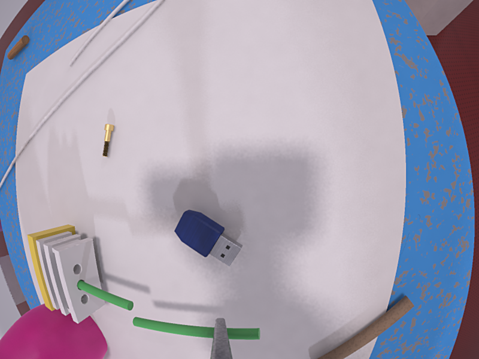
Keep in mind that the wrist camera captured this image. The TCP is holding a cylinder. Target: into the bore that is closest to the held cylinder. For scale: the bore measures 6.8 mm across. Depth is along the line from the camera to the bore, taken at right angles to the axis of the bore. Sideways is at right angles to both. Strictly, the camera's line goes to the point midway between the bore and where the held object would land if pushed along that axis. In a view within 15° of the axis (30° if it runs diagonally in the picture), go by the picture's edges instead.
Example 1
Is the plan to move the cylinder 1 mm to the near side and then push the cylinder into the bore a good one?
Not yet. That move goes the wrong way. Swing the cylinder's back end 7 degrees toward the bottom of the picture and 7 degrees to the far side, pivoting on its tip. Move the cylinder 1 mm to the far side. Then guide it straight in.
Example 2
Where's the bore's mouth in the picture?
[85, 299]
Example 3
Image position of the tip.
[135, 321]
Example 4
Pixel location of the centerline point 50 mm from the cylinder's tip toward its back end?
[221, 333]
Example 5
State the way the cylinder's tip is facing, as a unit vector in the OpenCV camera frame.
[-0.97, 0.13, 0.18]
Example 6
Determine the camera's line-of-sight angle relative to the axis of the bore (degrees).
45 degrees
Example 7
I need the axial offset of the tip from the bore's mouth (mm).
45 mm
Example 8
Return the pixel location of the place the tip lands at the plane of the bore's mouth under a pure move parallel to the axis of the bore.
[83, 298]
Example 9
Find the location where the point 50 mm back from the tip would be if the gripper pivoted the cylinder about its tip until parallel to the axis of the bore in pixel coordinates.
[222, 345]
